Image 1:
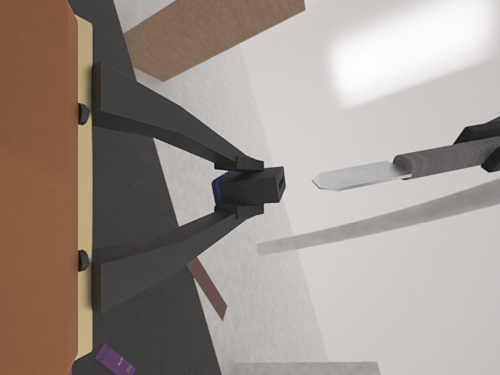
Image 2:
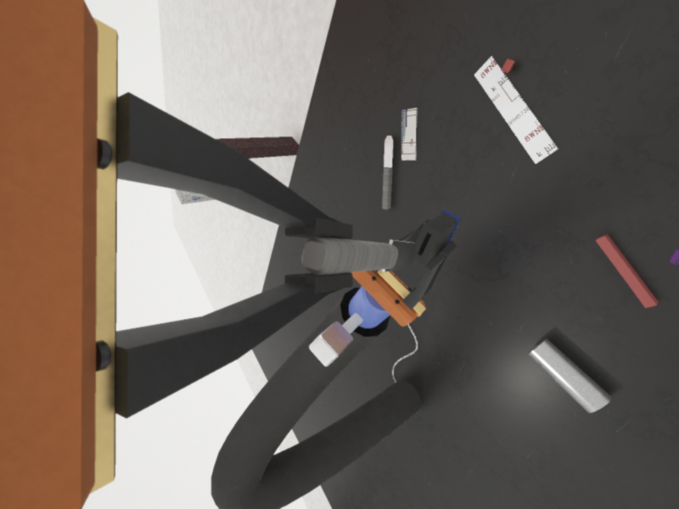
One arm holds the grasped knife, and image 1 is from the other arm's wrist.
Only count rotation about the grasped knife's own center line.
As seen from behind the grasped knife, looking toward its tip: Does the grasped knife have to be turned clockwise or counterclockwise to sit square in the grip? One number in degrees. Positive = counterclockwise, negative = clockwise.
16
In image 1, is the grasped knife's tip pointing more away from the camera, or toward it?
toward
